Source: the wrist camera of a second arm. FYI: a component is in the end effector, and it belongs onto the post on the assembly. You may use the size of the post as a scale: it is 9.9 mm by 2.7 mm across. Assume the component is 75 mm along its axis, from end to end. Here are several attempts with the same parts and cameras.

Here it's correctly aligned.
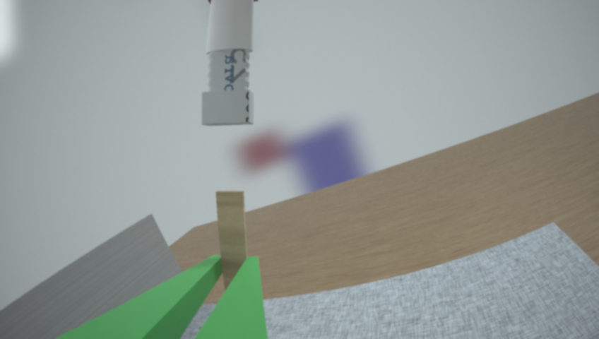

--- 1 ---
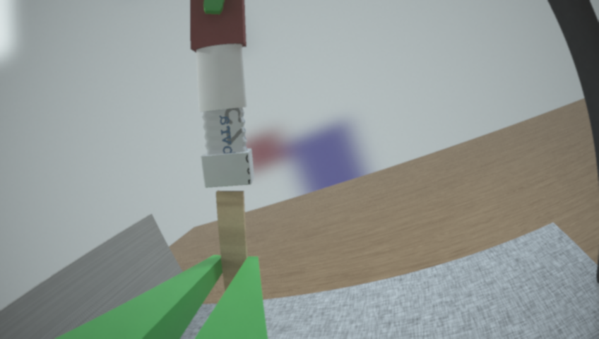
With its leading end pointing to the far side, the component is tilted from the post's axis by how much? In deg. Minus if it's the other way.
5.3
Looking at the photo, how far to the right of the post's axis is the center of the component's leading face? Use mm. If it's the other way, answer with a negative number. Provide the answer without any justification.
0

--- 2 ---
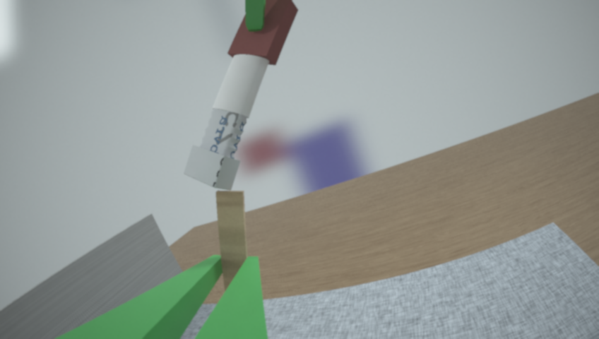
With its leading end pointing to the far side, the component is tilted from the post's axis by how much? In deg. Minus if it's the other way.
-1.6
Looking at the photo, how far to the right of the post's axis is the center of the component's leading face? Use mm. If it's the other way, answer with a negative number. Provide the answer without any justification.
-8

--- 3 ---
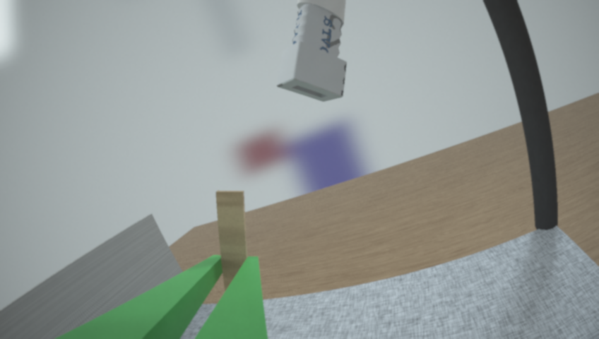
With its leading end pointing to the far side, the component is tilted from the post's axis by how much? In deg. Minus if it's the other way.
-7.0
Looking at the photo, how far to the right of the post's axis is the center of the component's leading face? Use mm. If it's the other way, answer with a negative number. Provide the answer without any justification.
26

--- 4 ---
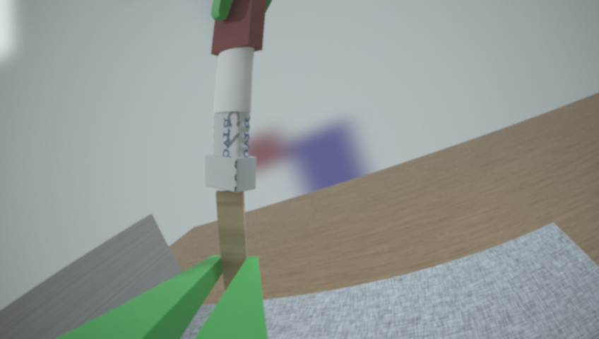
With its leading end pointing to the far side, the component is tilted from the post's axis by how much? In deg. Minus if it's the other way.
0.9
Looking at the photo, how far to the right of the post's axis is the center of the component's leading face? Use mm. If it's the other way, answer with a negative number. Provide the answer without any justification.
0

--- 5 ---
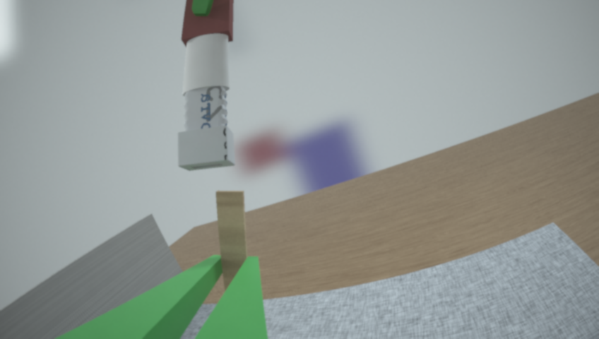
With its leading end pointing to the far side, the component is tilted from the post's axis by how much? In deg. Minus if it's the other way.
-15.5
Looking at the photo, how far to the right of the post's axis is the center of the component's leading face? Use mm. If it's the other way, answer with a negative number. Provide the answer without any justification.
-7

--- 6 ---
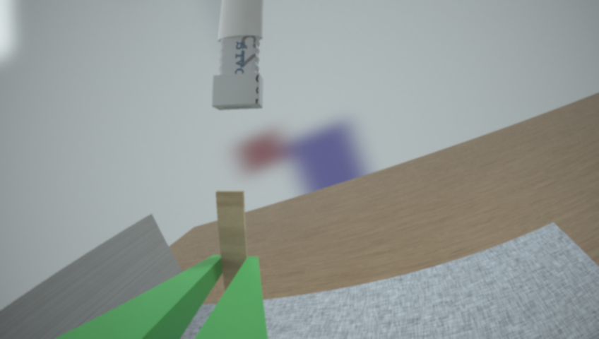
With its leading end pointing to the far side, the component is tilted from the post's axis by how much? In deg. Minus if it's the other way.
-2.3
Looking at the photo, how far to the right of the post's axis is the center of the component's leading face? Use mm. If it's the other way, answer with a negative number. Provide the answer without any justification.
4

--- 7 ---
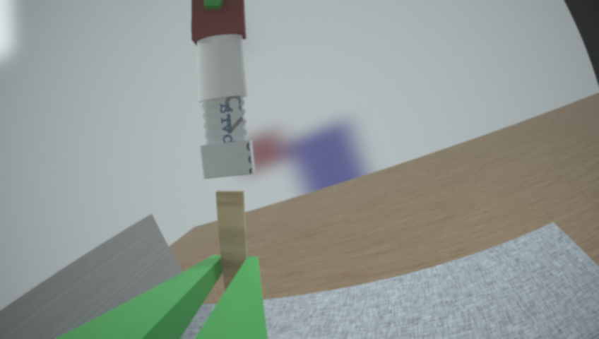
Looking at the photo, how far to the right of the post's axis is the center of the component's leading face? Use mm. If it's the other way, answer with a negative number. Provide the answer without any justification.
0
